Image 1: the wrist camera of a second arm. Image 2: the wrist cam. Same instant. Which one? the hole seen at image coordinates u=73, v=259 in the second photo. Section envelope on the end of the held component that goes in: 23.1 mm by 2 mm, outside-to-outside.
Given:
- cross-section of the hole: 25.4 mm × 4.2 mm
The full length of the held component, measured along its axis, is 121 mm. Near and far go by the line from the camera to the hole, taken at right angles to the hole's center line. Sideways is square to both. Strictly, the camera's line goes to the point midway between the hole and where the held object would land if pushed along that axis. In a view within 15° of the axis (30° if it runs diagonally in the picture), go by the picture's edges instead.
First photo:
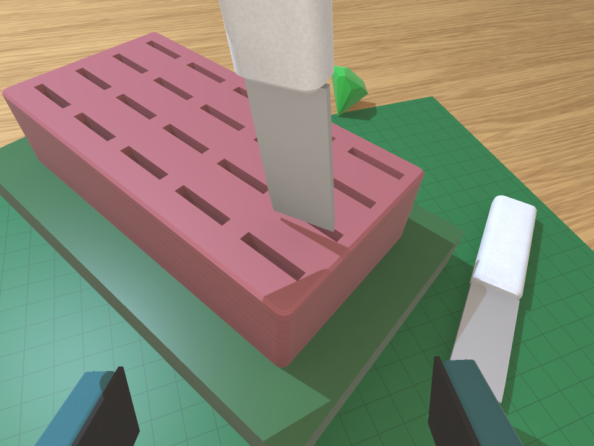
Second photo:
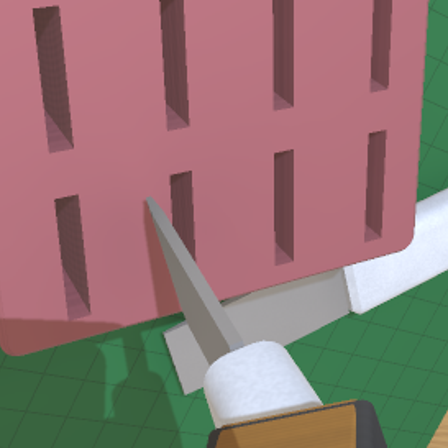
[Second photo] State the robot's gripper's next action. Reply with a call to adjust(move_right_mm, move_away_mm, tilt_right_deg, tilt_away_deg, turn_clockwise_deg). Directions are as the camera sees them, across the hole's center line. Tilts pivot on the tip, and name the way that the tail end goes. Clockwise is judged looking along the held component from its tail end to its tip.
adjust(-14.2, -6.6, 4, 7, 11)
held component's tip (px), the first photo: [303, 219]
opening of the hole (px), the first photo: [271, 255]
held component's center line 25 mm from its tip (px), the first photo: [296, 165]
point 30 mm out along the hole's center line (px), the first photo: [271, 190]
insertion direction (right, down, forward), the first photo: [-0.05, 0.66, 0.75]
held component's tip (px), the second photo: [165, 251]
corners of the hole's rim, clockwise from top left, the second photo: [54, 199], [78, 194], [91, 315], [68, 321]
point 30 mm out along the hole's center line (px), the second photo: [127, 348]
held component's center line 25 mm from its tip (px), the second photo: [201, 314]
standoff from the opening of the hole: 0.46 cm
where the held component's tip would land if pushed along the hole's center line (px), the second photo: [157, 240]
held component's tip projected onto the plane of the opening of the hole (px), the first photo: [302, 228]

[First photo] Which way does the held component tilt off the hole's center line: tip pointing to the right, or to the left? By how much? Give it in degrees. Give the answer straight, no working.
8° right
